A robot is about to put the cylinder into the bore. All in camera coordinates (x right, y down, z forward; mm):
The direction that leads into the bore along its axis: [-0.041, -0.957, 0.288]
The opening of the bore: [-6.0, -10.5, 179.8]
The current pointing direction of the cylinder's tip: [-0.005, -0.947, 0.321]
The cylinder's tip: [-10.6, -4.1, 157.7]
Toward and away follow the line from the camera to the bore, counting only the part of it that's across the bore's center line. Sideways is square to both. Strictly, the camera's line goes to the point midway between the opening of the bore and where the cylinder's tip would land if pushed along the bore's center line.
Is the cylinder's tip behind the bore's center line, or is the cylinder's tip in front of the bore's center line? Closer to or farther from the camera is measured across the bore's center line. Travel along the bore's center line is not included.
in front
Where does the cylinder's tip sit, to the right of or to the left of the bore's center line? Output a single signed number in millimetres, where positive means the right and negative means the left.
-5.9
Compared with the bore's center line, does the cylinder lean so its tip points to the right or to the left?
right
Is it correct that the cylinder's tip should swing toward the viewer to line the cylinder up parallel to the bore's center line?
yes
